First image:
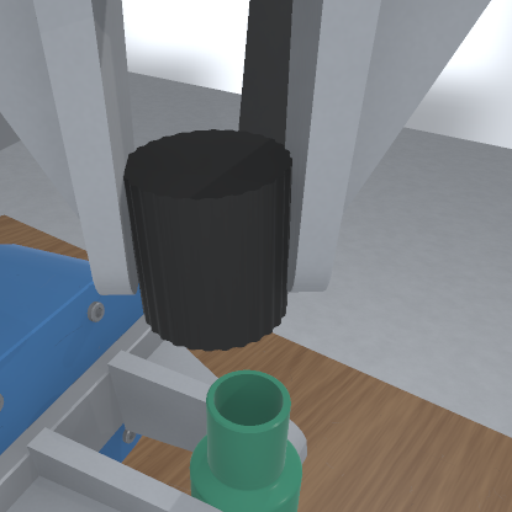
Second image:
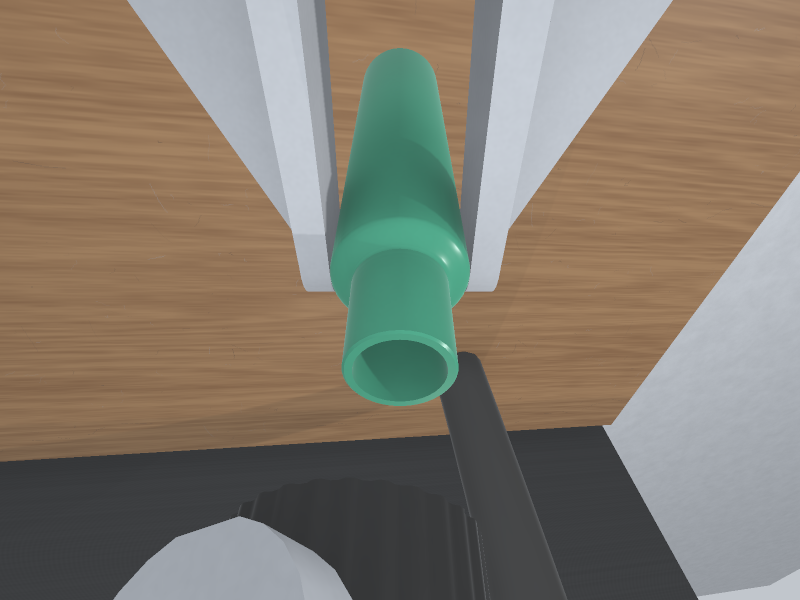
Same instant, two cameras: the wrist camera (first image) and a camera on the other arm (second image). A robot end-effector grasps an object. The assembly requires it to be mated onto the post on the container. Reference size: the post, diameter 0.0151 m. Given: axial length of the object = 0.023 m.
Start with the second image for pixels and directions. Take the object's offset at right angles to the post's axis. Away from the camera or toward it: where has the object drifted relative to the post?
Toward it
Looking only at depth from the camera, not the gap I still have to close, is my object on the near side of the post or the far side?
It's on the near side.
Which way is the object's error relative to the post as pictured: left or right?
Left
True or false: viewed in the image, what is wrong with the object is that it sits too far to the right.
False
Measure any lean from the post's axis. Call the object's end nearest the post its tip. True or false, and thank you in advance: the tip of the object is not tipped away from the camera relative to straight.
False
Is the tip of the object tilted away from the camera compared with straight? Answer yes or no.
yes
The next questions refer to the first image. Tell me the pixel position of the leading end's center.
x=214, y=303
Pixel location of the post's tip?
x=248, y=398
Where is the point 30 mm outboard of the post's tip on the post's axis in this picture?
x=253, y=258
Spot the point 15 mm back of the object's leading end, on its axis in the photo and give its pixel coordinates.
x=209, y=216
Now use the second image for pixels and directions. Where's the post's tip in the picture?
x=400, y=372
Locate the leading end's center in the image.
x=355, y=544
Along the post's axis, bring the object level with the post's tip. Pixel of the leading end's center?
x=368, y=349
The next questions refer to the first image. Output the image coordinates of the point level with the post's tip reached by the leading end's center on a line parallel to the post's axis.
x=216, y=404
